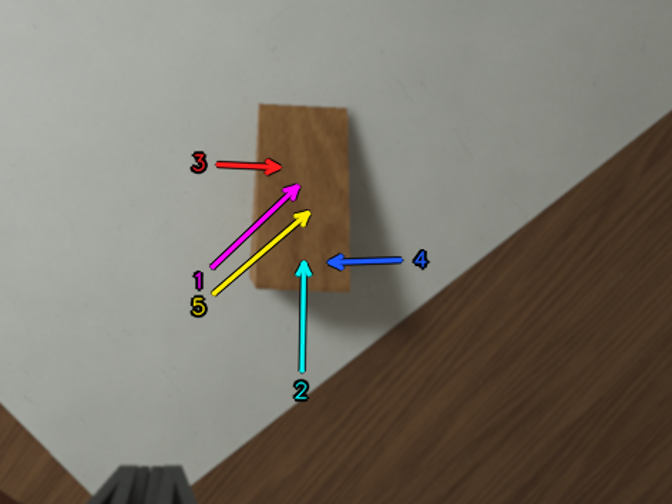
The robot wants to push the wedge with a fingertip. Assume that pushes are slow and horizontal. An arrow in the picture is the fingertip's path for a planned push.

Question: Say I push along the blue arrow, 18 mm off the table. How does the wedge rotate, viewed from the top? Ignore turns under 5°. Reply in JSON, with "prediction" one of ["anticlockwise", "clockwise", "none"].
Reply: {"prediction": "clockwise"}
